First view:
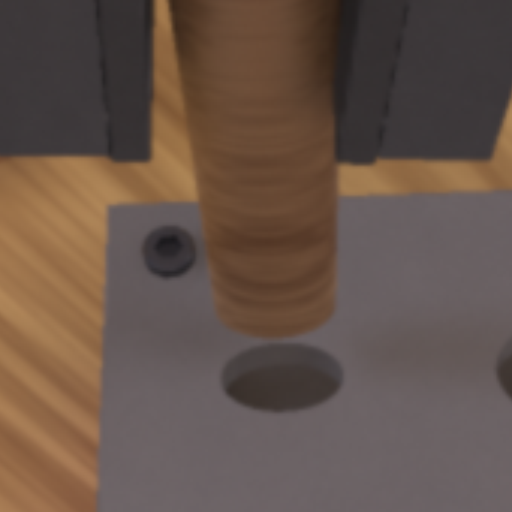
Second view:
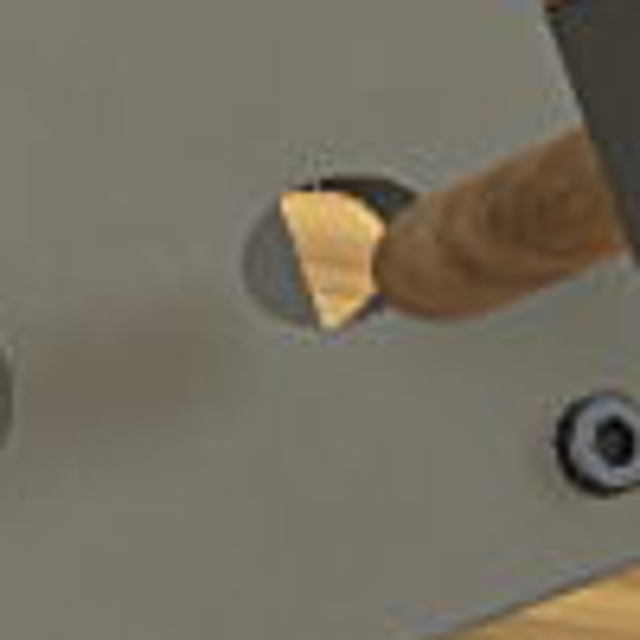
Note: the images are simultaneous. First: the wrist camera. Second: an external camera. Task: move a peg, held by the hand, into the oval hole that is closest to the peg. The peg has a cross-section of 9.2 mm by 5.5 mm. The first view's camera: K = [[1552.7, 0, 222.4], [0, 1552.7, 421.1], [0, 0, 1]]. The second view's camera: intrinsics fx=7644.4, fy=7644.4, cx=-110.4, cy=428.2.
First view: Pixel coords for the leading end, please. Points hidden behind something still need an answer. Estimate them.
(275, 307)
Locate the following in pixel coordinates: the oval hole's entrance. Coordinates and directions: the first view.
(282, 377)
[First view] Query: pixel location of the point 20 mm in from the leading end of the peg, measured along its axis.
(266, 174)
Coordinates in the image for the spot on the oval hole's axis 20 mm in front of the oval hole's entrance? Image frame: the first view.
(272, 248)
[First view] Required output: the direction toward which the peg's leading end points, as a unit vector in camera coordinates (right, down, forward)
[0.06, 0.36, 0.93]
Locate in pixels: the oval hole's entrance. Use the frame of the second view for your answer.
(338, 250)
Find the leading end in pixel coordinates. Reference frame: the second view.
(457, 255)
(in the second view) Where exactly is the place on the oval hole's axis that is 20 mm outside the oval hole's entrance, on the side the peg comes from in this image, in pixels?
(588, 168)
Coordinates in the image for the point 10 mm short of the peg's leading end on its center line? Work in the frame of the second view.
(579, 200)
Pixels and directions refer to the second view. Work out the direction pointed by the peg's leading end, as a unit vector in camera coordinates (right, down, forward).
[-0.43, 0.20, 0.88]
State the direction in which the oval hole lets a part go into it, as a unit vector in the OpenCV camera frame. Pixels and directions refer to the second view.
[-0.45, 0.15, 0.88]
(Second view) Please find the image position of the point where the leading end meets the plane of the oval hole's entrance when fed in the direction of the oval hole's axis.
(355, 288)
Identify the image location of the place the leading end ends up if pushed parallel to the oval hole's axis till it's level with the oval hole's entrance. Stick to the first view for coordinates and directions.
(278, 357)
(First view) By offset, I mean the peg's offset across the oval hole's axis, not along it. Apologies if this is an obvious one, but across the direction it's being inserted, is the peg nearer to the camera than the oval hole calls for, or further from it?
further
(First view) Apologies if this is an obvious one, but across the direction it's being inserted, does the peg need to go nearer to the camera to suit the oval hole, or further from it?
nearer
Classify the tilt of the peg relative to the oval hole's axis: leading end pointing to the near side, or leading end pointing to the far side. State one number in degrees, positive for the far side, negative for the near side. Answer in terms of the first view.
4
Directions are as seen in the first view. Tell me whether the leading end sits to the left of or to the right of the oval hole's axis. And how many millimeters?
0.1 mm left
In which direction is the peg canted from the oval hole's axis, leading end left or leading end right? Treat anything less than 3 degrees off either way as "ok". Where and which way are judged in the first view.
ok
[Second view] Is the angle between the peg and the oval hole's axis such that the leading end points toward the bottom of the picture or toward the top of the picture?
down
